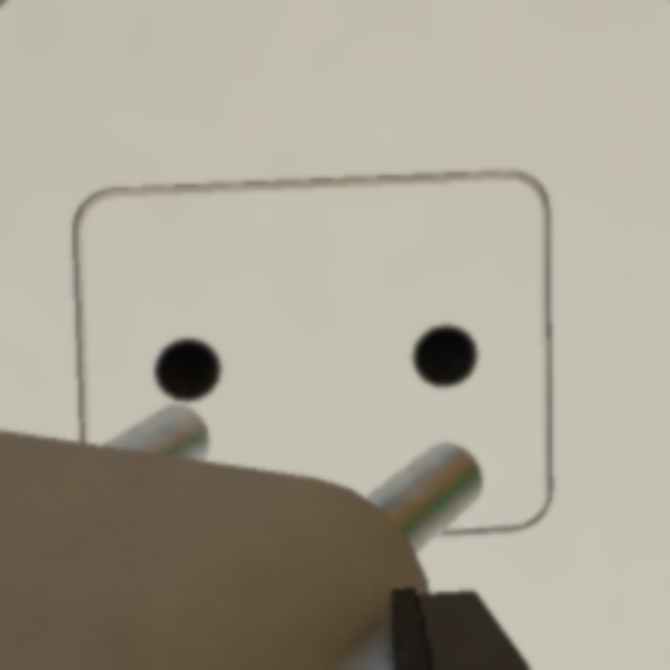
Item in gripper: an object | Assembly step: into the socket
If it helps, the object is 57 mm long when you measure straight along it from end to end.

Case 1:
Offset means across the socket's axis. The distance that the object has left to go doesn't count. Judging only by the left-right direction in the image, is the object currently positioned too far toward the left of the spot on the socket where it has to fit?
Yes

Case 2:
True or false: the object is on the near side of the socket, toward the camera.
True

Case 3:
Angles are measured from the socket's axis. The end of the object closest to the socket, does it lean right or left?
It leans right.

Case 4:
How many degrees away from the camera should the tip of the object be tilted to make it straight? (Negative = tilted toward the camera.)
-5°

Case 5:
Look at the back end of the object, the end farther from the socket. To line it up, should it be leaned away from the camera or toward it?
Away

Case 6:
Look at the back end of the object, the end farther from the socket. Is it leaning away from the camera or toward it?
Toward it
